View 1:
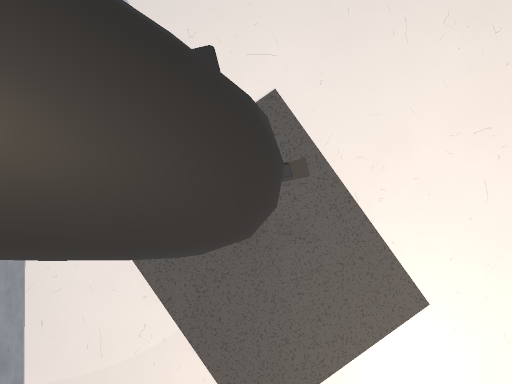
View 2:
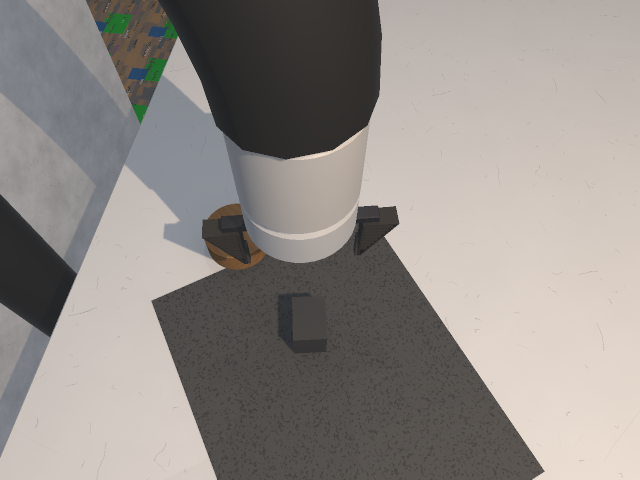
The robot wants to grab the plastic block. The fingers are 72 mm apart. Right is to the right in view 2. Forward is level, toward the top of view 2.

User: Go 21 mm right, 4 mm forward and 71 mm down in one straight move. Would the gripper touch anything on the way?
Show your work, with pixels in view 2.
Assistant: Path of the gripper's tip: (302, 256) to (329, 292)
Height above the table: 78 mm to 8 mm
Nothing is in the way.
Answer: No
